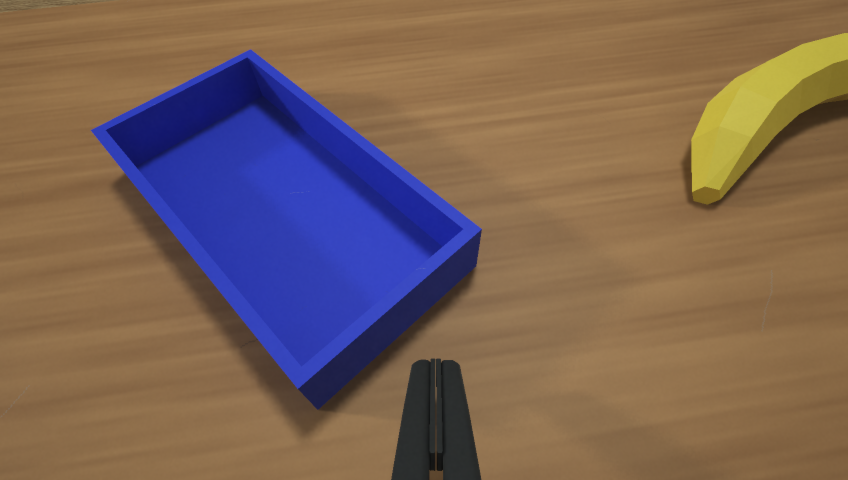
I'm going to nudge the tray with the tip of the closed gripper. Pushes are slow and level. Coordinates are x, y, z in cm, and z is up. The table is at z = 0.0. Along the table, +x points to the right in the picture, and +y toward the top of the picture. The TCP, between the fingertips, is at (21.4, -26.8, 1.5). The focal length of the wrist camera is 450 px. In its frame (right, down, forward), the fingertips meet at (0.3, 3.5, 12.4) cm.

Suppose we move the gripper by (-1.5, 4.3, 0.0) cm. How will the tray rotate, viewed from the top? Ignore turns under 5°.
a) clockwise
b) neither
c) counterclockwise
c

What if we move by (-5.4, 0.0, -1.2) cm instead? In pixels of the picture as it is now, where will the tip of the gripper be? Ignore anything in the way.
(255, 380)

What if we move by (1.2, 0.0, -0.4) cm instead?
(477, 370)

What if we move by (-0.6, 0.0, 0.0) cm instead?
(413, 365)

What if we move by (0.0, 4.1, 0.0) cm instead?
(434, 242)

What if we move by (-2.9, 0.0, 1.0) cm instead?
(324, 355)
